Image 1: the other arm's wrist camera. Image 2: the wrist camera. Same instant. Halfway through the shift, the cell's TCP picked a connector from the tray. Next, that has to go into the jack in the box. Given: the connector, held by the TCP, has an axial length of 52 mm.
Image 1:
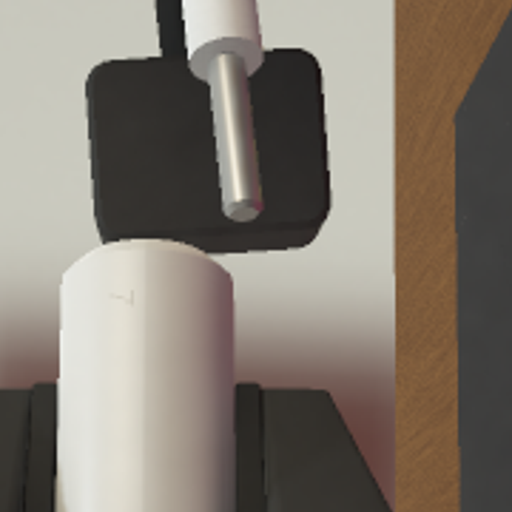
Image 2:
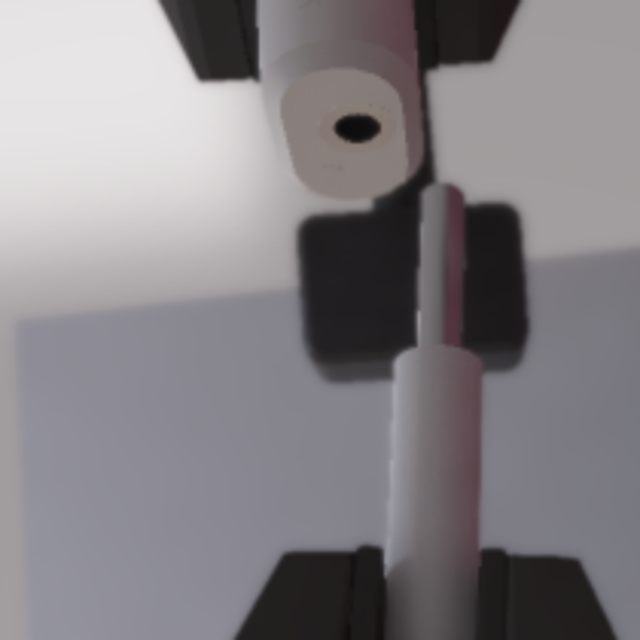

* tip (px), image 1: (244, 214)
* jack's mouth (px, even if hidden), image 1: (163, 295)
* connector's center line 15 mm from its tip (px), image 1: (229, 85)
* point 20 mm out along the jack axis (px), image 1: (164, 105)
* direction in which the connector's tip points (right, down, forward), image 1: [0.09, 0.95, -0.29]
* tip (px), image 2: (444, 190)
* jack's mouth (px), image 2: (357, 128)
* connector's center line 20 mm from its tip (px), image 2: (438, 387)
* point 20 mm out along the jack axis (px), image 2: (368, 314)
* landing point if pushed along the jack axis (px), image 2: (436, 89)
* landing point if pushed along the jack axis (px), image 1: (245, 314)
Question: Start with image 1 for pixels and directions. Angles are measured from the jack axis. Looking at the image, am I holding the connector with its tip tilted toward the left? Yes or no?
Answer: No
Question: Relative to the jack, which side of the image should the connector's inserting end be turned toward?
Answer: Left
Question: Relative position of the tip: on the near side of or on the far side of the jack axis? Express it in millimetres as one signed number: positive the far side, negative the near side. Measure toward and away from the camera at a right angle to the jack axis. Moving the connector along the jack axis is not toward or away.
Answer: 5
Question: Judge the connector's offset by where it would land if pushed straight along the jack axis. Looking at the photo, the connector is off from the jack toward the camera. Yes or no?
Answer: No
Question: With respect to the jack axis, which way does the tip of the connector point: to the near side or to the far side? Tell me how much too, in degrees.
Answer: 2° to the near side
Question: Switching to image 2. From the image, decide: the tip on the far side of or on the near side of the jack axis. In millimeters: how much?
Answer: 5 mm to the near side
